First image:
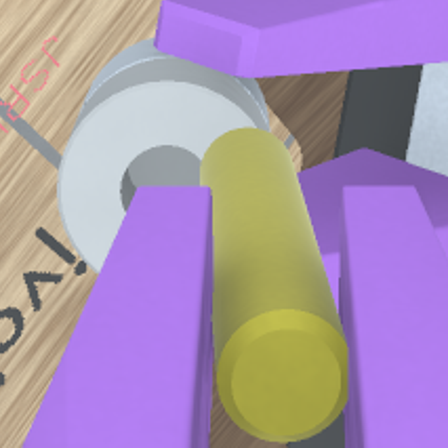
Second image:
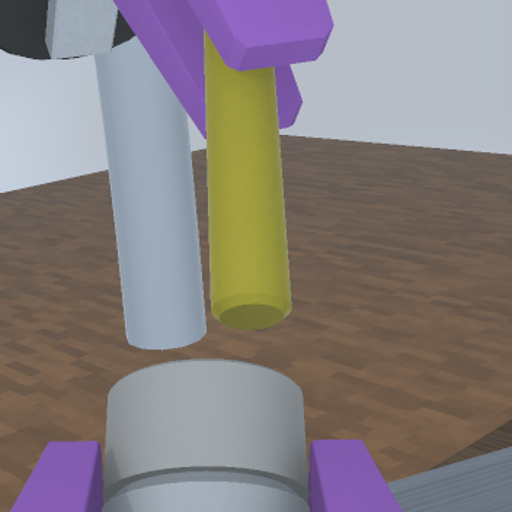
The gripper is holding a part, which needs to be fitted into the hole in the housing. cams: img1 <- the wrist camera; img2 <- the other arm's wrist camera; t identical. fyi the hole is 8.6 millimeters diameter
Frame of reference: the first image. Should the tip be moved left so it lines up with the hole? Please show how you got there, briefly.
Tip at (246, 171), hole at (166, 191)
Gap along the axis ≈ 6.0 mm
Pushed straight in, it lands at (245, 152)
Its miss has a component of 77.0 px right
Scale that way ≈ 10.81 px/mm
Offset = 77.0 / 10.81 = 7.1 mm
Answer: yes

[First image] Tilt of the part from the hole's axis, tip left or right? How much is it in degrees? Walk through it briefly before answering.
Tip at (246, 171)
30 mm back along its center line: (272, 307)
If it were straight, that would be at (253, 297)
The difference has a component of 19.3 px right
At about 14.72 px/mm, that's 19.3 / 14.72 = 1.3 mm
Its back end leans asin(1.3 / 30) = 2° that way, so its tip points left
Answer: left, 2°

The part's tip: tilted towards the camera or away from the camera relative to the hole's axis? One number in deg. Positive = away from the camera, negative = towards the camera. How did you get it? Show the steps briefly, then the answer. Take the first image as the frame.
If it were straight, the part would be seen about 16° from end-on
It's seen about 18° from end-on
Its back end leans 18 - 16 = 2° away from the camera, so its tip points towards the camera
Answer: -2

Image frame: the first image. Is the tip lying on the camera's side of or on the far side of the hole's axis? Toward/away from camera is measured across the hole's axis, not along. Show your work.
The first image: tip at (246, 171), hole at (166, 191)
The second image: tip at (251, 317), hole at (205, 396)
Let g be the gap along the axis, d the offset away from the first image's camera, and s the offset to the right in the first image
s ≈ 7.1 mm
In the first image it looks -2.5 mm out along the axis: 0.29 g + 0.95 d - 0.08 s = -2.5
In the second image it looks 8.0 mm out along the axis: 0.93 g + 0.05 d + 0.37 s = 8.0
Solving: g = 6.0 mm, d = -3.9 mm
Answer: camera's side

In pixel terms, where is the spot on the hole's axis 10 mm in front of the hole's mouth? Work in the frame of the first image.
(162, 226)

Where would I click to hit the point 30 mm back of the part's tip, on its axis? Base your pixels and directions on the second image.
(240, 82)

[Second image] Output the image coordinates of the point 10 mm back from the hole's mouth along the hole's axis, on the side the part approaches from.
(205, 310)

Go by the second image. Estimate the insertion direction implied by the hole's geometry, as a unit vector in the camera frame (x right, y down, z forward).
[0.01, 0.83, -0.56]

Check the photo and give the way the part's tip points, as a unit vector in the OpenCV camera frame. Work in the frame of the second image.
[0.02, 0.86, -0.52]

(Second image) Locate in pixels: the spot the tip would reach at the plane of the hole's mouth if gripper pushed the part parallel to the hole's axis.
(253, 371)
